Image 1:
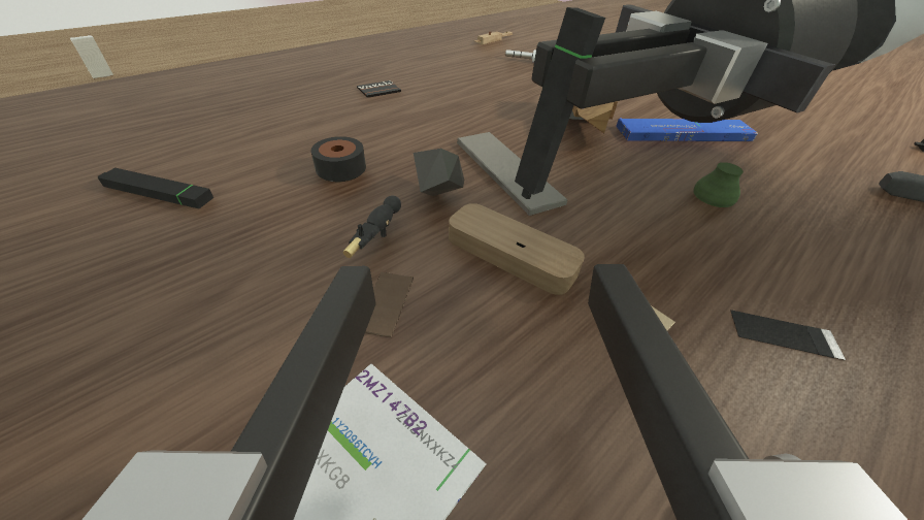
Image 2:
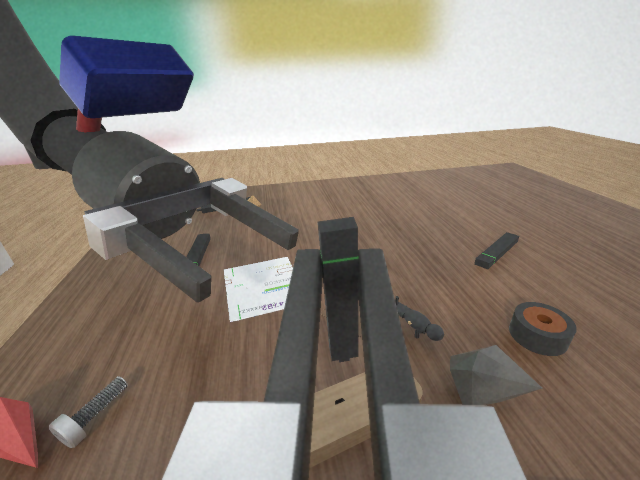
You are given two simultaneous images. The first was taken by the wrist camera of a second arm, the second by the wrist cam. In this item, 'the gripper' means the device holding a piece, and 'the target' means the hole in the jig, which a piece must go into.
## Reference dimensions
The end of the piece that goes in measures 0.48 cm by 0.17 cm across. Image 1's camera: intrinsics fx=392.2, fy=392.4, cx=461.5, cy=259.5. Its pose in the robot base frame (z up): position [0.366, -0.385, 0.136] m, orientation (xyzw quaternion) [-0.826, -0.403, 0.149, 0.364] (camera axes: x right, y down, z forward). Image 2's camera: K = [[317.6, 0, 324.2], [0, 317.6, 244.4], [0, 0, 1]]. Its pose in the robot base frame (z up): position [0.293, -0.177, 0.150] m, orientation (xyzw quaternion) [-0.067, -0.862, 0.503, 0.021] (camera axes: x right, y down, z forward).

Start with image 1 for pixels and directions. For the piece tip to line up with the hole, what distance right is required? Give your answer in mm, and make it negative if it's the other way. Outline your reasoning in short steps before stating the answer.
Leading end at [525, 196], hole at [520, 245]
Gap along the axis ≈ 26.8 mm
Pushed straight in, it lands at [516, 243]
Its miss has a component of 4.7 px left
Scale that way ≈ 2.09 px/mm
Offset = 4.7 / 2.09 = 2.2 mm
=> 2.2
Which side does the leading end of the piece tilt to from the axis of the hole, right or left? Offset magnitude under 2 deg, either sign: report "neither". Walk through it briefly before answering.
Leading end at [525, 196]
50 mm back along its center line: [564, 77]
If it were straight, that would be at [547, 77]
The difference has a component of 16.7 px right
At about 2.89 px/mm, that's 16.7 / 2.89 = 5.8 mm
Its tail end leans asin(5.8 / 50) = 7° that way, so its leading end points left
=> Left
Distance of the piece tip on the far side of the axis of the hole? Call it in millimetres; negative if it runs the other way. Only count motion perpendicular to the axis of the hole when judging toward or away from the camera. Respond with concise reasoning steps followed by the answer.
Image 1: leading end at [525, 196], hole at [520, 245]
Image 2: leading end at [344, 360], hole at [339, 401]
Let g be the gap along the axis, d the offset away from image 1's camera, and s the offset to the right in image 1
s ≈ -2.2 mm
In image 1 it looks 21.0 mm out along the axis: 0.76 g + 0.65 d + 0.01 s = 21.0
In image 2 it looks 15.9 mm out along the axis: 0.56 g - 0.56 d - 0.61 s = 15.9
Solving: g = 26.9 mm, d = 0.9 mm
=> 0.9
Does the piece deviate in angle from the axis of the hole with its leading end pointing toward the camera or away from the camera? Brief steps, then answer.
If it were straight, the piece would be seen about 56° from end-on
It's seen about 60° from end-on
Its tail end leans 60 - 56 = 4° away from the camera, so its leading end points toward the camera
=> Toward
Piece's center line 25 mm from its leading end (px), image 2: [342, 322]
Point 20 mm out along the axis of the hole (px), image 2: [339, 372]
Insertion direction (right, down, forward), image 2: [0.03, 0.87, 0.49]
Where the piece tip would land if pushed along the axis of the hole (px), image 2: [344, 399]
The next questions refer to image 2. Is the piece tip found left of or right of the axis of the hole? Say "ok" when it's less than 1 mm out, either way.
Right
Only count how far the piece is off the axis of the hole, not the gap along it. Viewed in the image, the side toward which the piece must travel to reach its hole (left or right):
Left
